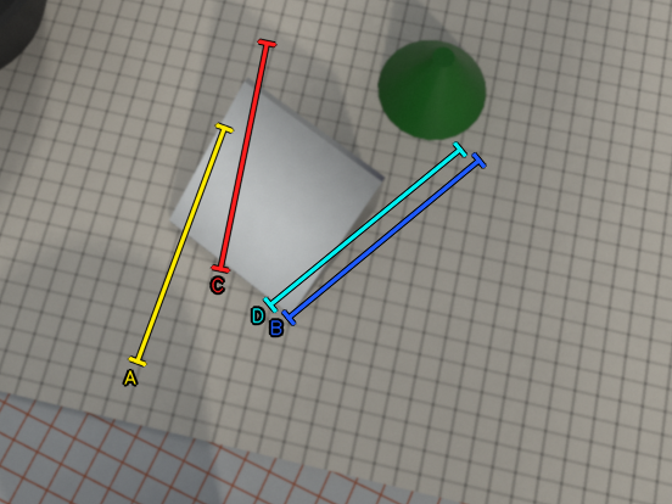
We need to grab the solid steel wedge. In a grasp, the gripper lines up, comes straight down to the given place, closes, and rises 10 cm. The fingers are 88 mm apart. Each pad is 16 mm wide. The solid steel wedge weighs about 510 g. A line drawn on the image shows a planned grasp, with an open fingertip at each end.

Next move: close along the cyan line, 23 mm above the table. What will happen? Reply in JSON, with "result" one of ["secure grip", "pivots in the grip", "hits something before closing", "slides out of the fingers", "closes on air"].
{"result": "slides out of the fingers"}
